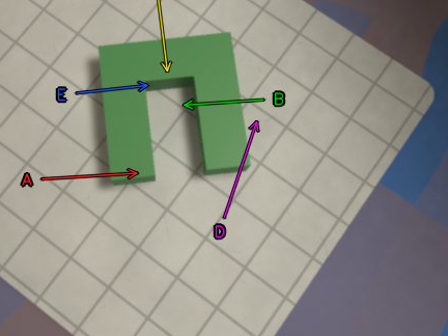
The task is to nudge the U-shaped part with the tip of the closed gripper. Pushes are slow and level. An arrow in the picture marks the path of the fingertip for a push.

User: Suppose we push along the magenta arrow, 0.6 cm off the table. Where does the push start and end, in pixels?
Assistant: From (224, 217) to (256, 121)

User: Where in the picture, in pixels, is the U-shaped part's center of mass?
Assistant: (171, 101)

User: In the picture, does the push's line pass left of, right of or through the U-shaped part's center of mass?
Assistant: Right of it

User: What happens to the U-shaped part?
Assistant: It slides, and turns counterclockwise by about 25° (seen from above).
